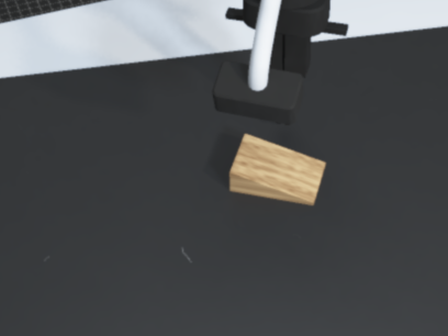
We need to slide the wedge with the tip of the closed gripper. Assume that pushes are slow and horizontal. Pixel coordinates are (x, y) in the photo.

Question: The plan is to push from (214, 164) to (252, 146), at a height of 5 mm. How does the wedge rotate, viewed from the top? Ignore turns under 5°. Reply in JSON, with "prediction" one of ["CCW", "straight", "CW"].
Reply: {"prediction": "CW"}
